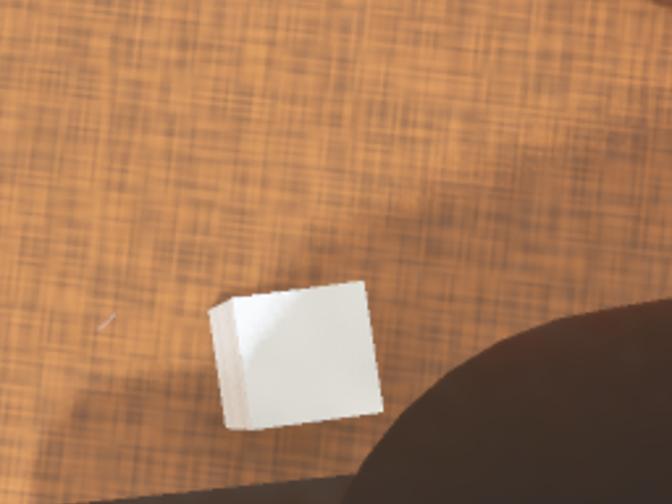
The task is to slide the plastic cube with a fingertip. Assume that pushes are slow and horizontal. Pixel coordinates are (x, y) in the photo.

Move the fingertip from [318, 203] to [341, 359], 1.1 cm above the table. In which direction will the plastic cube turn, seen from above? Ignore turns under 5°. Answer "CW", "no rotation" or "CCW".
CW
